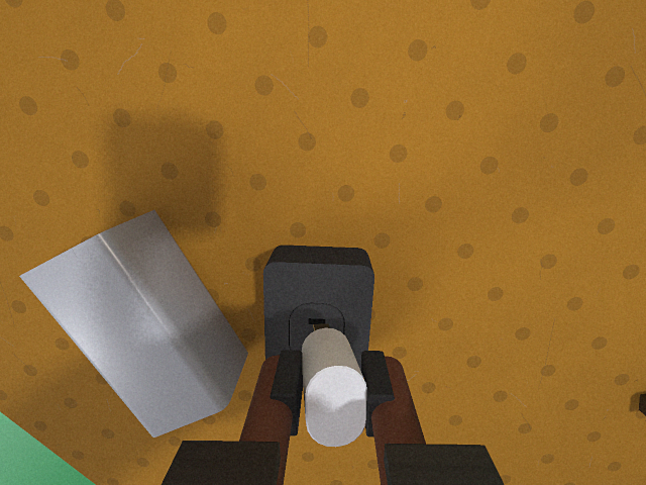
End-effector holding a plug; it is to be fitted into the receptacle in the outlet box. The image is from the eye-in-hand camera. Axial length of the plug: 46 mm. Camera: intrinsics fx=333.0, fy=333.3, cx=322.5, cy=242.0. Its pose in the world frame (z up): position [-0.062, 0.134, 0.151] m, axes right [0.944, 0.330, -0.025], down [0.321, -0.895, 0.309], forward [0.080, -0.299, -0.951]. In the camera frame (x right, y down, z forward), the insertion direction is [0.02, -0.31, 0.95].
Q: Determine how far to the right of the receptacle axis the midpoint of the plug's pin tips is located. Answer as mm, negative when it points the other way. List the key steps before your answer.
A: Leading end at (321, 339), receptacle at (316, 334)
Gap along the axis ≈ 7.7 mm
Pushed straight in, it lands at (321, 329)
Its miss has a component of 4.9 px to the right
Scale that way ≈ 2.24 px/mm
Offset = 4.9 / 2.24 = 2.2 mm
Answer: 2.2
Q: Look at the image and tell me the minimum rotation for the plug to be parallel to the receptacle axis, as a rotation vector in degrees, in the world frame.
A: [12, -4, 0]
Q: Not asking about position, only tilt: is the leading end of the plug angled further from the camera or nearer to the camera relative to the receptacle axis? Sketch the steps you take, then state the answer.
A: Leading end at (321, 339)
30 mm back along its center line: (330, 377)
If it were straight, that would be at (318, 391)
The difference has a component of 13.3 px nearer to the camera
At about 2.44 px/mm, that's 13.3 / 2.44 = 5.5 mm
Its rear end leans asin(5.5 / 30) = 11° that way, so its leading end points further from the camera
Answer: further
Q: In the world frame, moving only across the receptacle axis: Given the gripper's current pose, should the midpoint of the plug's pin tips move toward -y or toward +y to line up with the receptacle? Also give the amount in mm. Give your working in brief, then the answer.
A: Move to the right ≈ -2.2 mm, along [0.96, 0.27, 0.00]
Move further from the camera ≈ 2.5 mm, along [0.27, -0.96, 0.00]
y: -2.2 × 0.27 + 2.5 × -0.96 = -3.0 mm
Answer: -y, 3.0 mm
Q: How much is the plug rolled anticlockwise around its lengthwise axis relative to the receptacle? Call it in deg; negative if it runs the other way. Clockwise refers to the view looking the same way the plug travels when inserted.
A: 2
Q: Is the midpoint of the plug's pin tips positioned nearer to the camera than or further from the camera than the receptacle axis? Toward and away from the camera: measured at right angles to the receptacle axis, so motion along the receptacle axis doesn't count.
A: nearer
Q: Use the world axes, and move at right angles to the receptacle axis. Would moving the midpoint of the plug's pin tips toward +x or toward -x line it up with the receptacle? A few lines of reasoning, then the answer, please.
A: Move to the right ≈ -2.2 mm, along [0.96, 0.27, 0.00]
Move further from the camera ≈ 2.5 mm, along [0.27, -0.96, 0.00]
x: -2.2 × 0.96 + 2.5 × 0.27 = -1.4 mm
Answer: -x
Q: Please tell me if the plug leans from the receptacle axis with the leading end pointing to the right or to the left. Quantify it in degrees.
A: left, 7 degrees
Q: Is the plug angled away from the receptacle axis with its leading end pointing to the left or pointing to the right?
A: left
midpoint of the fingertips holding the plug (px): (331, 368)
